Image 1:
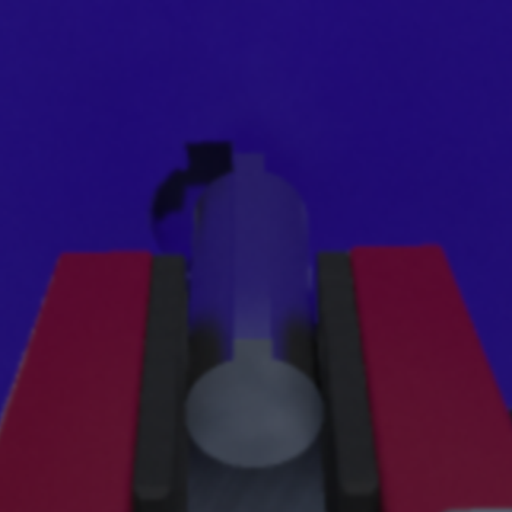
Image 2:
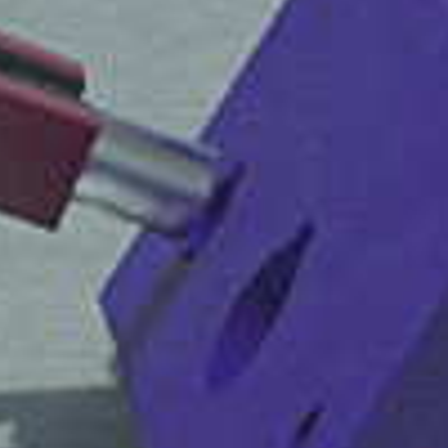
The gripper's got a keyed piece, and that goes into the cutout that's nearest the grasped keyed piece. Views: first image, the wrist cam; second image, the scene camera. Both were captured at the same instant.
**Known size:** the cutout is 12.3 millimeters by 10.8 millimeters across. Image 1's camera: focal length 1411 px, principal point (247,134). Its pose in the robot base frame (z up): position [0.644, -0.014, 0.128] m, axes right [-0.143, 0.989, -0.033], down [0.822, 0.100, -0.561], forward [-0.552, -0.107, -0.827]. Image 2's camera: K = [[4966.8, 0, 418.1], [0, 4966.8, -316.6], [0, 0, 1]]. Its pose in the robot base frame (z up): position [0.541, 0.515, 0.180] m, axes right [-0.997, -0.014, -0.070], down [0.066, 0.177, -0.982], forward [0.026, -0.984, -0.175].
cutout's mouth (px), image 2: (208,217)
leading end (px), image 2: (196,203)
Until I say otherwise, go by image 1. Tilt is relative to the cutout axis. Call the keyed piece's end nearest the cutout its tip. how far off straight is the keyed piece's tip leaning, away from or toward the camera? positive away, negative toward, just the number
-9.3°
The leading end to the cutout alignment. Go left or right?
left
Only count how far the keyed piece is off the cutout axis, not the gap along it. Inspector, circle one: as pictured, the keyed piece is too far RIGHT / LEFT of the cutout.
Right
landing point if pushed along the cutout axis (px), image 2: (217,215)
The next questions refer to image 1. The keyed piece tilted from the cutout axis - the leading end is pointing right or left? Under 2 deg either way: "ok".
ok
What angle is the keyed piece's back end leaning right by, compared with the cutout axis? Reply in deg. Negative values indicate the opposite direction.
0.5
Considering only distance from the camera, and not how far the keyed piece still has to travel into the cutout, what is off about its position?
It is too close to the camera
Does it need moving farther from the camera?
Yes.
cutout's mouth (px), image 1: (213,221)
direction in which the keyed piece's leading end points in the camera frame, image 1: [-0.01, -0.48, 0.88]
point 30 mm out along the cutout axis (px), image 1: (204,396)
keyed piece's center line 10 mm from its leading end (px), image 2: (115,172)
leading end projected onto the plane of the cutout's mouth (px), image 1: (249,206)
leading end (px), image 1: (250,219)
